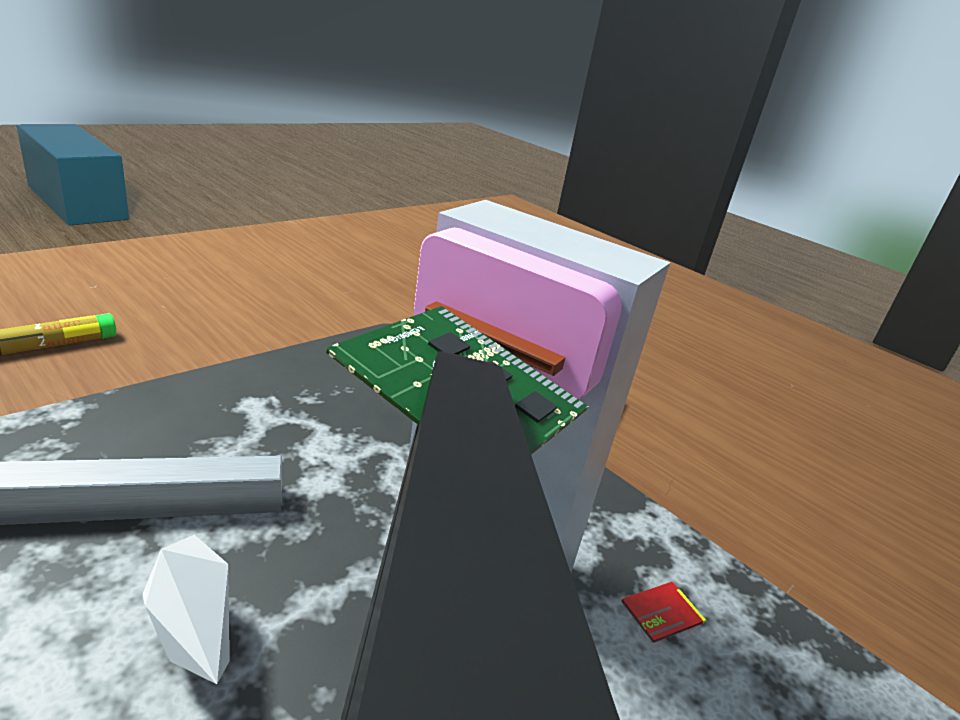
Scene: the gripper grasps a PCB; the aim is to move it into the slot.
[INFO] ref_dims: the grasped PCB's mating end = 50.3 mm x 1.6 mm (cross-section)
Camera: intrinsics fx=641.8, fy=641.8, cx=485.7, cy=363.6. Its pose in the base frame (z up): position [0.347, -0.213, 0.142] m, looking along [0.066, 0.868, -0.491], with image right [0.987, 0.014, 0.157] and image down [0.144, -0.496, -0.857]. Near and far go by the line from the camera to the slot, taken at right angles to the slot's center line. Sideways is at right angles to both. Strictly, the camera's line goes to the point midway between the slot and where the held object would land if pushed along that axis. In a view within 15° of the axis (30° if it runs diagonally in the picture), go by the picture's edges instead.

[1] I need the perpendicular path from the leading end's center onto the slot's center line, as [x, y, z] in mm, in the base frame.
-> [-22.1, 13.9, -18.1]
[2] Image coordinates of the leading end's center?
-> (510, 355)
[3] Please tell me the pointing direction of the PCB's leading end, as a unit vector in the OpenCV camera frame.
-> [0.55, -0.29, 0.78]
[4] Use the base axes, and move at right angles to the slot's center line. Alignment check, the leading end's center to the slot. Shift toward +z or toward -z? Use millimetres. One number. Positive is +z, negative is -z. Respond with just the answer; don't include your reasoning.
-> -18
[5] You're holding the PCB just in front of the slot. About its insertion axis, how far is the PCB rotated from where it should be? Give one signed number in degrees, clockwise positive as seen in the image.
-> +10°
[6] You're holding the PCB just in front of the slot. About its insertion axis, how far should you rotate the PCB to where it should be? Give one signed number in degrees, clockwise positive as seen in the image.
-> -10°
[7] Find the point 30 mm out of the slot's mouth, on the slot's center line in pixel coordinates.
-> (432, 371)
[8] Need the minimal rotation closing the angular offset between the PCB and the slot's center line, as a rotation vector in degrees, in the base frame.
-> [2, -1, 2]
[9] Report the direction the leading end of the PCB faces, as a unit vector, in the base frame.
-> [0.56, 0.83, -0.05]
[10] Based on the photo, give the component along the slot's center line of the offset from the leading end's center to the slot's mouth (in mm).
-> 33
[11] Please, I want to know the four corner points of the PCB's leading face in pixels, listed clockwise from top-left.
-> (443, 306), (586, 404), (584, 409), (441, 311)
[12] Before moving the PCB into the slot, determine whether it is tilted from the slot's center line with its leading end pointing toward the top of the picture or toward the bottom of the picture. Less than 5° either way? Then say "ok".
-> ok
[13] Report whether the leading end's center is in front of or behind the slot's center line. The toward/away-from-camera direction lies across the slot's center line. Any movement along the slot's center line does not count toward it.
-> in front
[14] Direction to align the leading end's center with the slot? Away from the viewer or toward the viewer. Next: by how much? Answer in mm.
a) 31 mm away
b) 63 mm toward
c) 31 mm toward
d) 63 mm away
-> a
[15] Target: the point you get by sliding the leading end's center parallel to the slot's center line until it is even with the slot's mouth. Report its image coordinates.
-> (565, 319)
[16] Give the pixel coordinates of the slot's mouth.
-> (486, 339)
